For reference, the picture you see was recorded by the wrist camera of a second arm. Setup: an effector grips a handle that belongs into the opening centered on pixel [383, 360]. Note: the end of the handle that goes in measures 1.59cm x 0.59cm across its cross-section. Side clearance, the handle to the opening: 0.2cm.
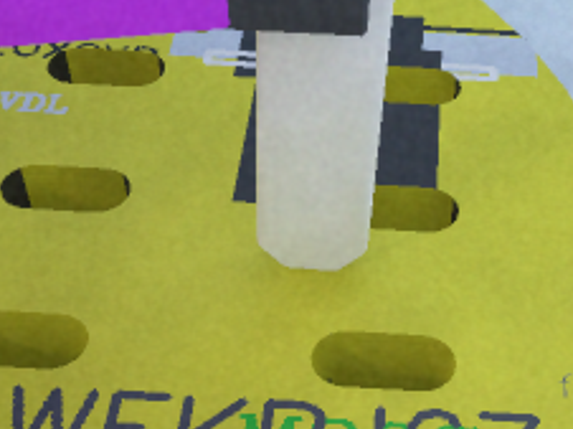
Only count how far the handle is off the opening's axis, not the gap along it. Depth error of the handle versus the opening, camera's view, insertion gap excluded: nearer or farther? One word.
farther
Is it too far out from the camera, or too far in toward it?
Too far out from the camera, 18.4 mm.
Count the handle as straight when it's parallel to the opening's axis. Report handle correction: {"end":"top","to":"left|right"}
{"end":"top","to":"left"}
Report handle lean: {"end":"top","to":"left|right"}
{"end":"top","to":"right"}
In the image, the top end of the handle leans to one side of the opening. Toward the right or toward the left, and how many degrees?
Toward the right, 3°
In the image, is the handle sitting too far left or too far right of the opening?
Left
